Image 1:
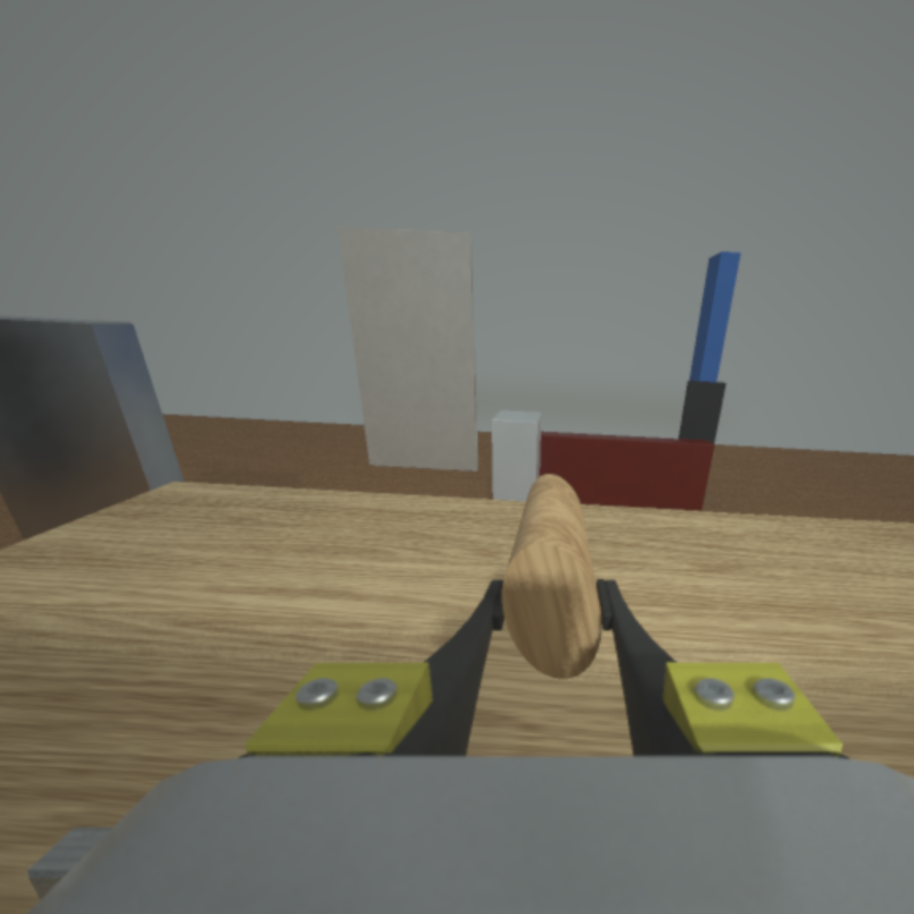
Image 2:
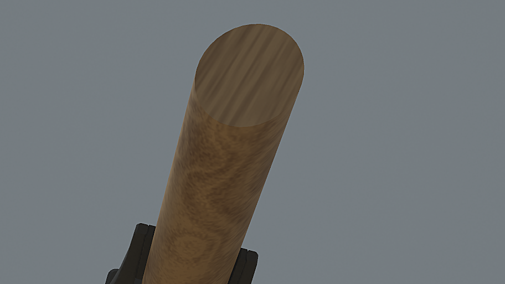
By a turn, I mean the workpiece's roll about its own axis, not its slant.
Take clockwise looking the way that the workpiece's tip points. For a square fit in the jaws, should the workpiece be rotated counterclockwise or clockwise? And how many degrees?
Clockwise, 13°
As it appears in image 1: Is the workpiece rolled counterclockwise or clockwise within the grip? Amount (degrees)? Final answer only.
Counterclockwise, 13°
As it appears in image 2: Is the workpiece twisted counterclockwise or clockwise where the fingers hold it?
Clockwise
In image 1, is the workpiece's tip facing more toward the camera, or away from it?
Away
